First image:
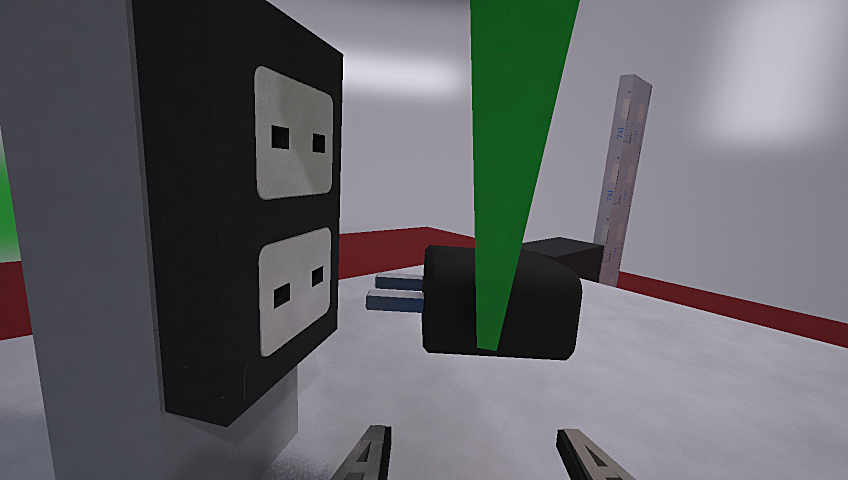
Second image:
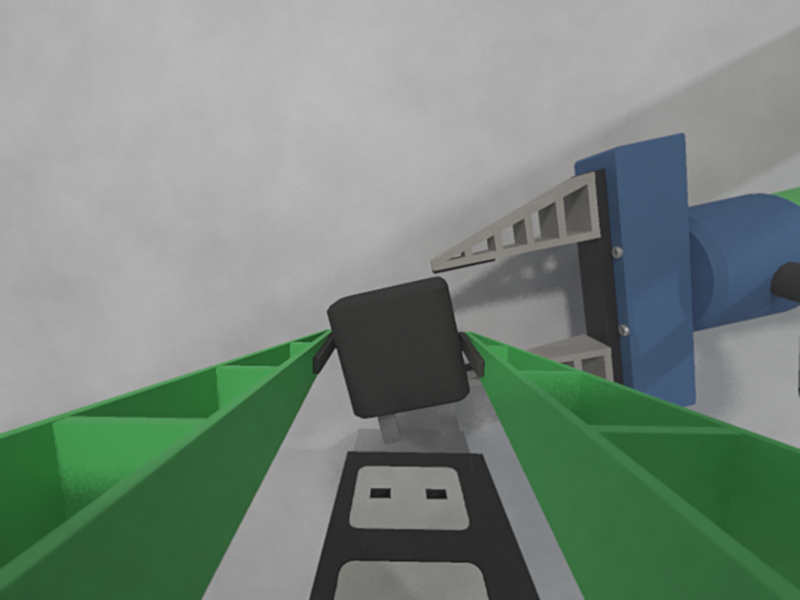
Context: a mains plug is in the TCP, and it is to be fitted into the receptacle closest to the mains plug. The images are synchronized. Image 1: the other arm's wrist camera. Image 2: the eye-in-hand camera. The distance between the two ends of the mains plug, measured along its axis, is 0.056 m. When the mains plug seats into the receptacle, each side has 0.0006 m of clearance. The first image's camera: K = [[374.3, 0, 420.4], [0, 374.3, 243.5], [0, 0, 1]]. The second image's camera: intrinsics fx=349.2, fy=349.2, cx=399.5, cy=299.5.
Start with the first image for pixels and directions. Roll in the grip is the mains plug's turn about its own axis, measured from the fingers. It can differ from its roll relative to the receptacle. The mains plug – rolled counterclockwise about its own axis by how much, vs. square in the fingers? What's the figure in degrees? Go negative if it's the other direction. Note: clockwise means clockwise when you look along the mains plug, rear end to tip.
-3
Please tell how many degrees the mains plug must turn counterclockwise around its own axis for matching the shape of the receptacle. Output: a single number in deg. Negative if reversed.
3
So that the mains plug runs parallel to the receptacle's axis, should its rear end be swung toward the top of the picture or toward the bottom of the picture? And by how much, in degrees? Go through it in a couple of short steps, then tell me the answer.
Tip at [371, 288]
50 mm back along its center line: [533, 298]
If it were straight, that would be at [541, 313]
The difference has a component of 14.6 px toward the top of the picture
At about 3.43 px/mm, that's 14.6 / 3.43 = 4.3 mm
Its rear end leans asin(4.3 / 50) = 5° that way, so its tip points toward the bottom of the picture
Answer: Down, 5 degrees
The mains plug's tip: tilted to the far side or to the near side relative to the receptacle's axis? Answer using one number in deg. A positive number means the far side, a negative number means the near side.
-13
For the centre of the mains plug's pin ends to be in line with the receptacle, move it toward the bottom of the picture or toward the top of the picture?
Down
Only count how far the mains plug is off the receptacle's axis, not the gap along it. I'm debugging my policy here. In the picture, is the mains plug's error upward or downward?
Upward
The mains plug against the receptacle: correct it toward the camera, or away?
away
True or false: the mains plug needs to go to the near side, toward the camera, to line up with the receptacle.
False
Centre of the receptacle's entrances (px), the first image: [301, 285]
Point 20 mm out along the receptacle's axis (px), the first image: [356, 293]
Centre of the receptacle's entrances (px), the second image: [408, 493]
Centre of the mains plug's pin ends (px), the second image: [422, 436]
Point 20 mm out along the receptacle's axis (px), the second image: [409, 446]
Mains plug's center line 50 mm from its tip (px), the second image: [391, 306]
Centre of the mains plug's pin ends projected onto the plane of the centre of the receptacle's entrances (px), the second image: [420, 500]
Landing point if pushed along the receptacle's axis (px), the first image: [293, 277]
